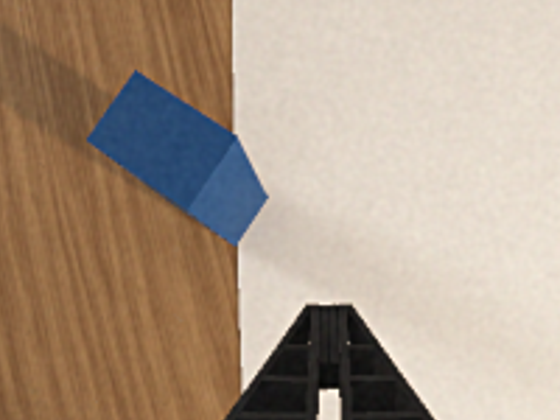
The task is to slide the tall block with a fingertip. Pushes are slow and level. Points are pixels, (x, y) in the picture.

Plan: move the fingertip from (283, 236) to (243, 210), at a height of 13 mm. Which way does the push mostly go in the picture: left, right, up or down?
left

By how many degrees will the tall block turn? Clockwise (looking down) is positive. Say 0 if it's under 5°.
0
